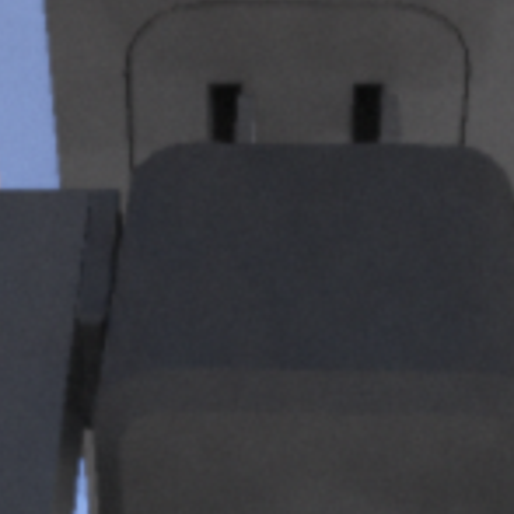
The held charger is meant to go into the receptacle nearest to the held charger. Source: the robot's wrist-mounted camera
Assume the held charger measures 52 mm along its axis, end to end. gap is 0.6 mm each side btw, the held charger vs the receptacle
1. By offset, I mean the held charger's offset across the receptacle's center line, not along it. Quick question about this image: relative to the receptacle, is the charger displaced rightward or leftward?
It's displaced rightward.

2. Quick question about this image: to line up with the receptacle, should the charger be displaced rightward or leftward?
It should be displaced leftward.

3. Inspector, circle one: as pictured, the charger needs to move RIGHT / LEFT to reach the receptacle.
Left

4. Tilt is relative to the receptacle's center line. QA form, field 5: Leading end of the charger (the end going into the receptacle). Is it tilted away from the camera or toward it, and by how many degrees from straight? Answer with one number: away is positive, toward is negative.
4°

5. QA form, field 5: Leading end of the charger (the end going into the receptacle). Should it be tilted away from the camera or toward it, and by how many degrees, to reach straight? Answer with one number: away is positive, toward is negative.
-4°

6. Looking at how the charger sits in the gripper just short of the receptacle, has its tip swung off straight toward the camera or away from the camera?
Its tip has swung 4° away from the camera.
